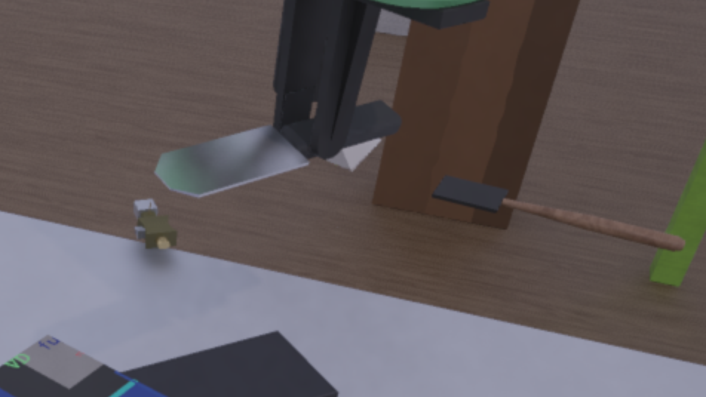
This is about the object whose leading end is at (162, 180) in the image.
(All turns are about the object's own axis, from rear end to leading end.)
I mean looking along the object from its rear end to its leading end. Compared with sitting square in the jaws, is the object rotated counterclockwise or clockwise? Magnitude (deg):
15.6° counterclockwise

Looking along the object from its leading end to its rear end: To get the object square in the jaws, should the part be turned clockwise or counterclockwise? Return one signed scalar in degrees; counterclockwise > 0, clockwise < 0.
15.6

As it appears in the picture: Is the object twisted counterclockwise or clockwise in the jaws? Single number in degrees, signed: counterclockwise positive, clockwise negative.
-15.6
